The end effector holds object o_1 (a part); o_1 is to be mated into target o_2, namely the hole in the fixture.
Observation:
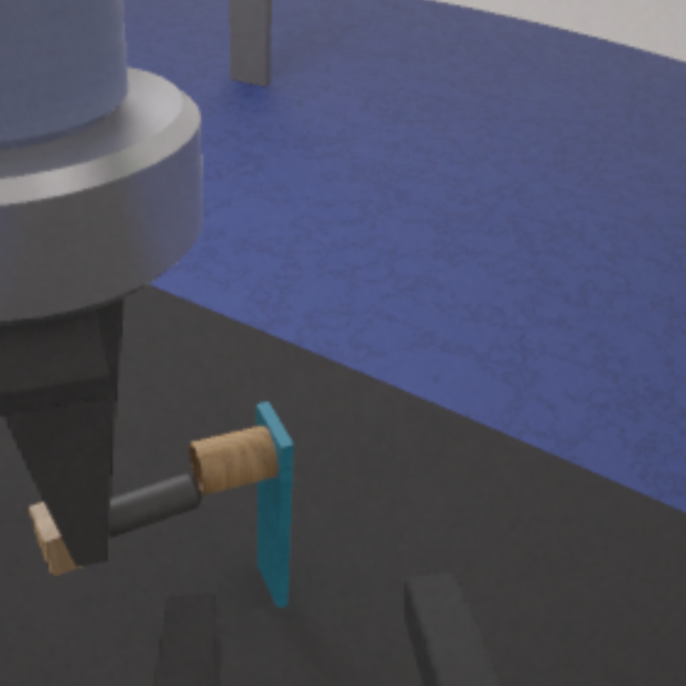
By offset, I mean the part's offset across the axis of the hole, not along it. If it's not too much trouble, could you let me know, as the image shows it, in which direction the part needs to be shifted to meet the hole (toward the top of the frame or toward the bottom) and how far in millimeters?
Toward the top of the frame, 6.3 mm
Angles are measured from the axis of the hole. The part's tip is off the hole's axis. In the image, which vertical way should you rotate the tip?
Down
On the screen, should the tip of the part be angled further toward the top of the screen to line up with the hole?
No
